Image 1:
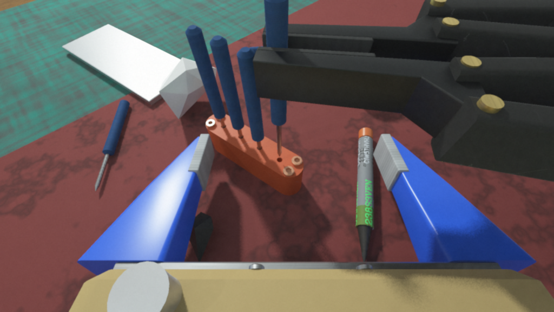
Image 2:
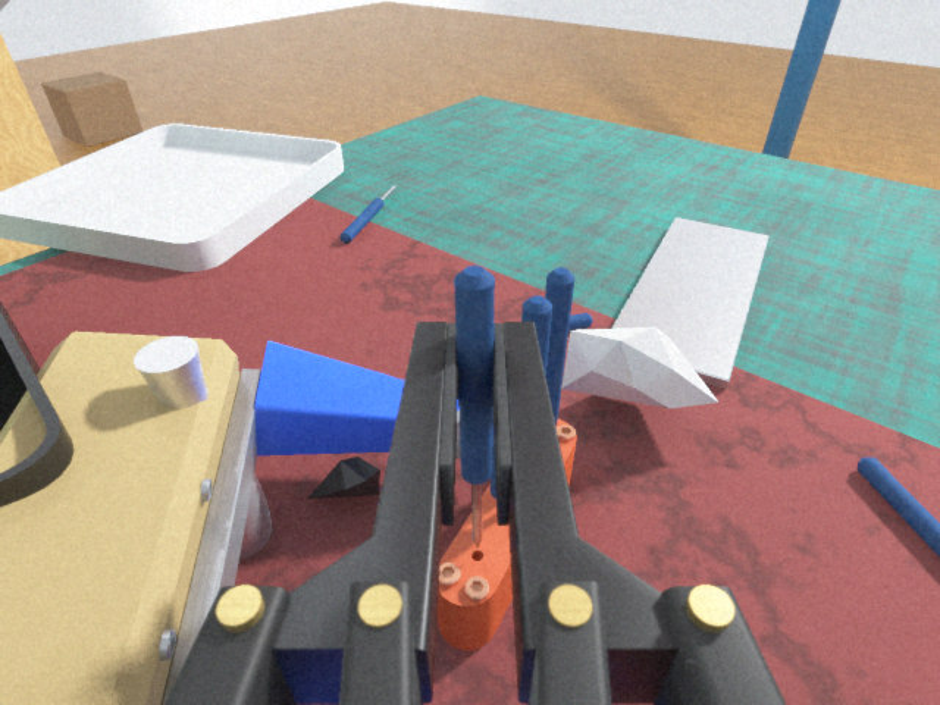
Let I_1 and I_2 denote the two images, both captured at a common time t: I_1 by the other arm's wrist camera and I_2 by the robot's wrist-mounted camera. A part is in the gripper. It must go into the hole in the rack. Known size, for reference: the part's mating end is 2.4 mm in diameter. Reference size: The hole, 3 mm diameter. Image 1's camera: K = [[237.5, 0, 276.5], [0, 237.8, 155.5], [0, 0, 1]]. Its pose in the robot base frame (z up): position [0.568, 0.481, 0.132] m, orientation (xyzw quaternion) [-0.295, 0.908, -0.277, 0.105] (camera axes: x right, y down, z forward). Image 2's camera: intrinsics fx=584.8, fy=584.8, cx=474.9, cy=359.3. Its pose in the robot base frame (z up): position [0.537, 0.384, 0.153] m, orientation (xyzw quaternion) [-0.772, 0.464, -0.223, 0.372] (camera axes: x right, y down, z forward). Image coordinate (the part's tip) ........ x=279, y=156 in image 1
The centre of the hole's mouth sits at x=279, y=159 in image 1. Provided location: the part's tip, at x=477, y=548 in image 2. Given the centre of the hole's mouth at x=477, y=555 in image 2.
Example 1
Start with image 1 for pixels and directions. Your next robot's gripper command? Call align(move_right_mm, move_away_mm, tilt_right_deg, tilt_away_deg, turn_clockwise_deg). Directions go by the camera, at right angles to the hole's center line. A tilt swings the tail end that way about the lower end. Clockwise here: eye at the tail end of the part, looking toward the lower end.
align(0.0, 0.0, 0, 1, 0)
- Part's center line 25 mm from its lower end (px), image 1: x=278, y=125
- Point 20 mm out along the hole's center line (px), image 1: x=278, y=136
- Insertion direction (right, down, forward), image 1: [0.03, 0.57, 0.82]
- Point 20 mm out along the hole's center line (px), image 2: x=477, y=506
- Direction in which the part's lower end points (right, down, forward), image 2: [0.01, 0.78, 0.63]
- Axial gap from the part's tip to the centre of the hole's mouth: 3.2 mm
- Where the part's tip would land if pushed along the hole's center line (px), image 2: x=477, y=555
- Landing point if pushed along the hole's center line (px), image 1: x=279, y=159
